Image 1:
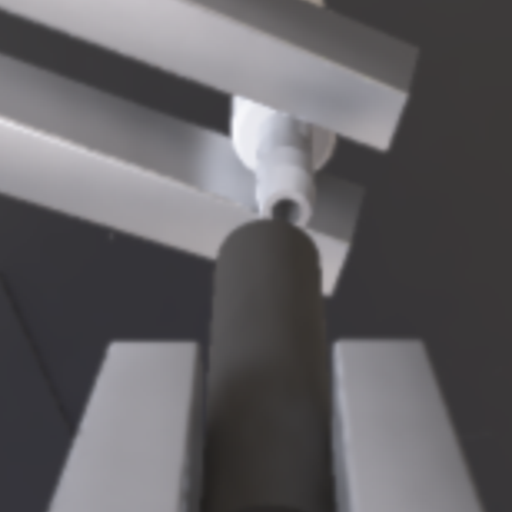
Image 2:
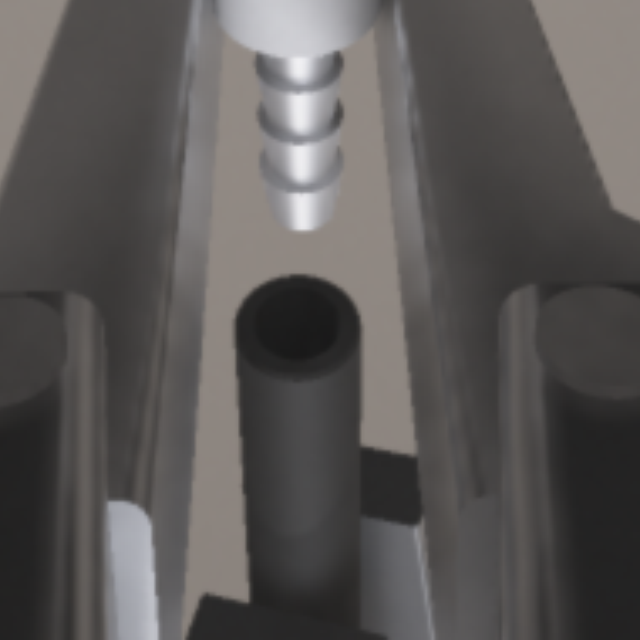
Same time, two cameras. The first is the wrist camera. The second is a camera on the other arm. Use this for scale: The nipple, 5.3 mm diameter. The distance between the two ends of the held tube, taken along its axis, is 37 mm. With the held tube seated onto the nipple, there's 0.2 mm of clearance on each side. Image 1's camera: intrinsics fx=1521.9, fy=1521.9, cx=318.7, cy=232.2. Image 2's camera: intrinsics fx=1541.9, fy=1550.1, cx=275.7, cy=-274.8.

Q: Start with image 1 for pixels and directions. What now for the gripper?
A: Shift the held tube 1.5 mm to the right. Then slide it straight on.
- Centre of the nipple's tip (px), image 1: (286, 211)
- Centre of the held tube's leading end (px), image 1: (268, 263)
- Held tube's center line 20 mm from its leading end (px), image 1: (268, 402)
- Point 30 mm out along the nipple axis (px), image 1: (290, 408)
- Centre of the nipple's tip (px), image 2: (302, 205)
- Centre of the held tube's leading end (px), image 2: (297, 323)
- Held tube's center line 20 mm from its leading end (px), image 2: (302, 511)
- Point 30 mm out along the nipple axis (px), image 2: (309, 498)
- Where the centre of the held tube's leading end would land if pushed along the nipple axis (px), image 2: (294, 223)
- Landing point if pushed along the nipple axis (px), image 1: (268, 212)
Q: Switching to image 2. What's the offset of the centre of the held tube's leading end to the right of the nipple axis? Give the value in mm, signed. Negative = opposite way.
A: -0.5
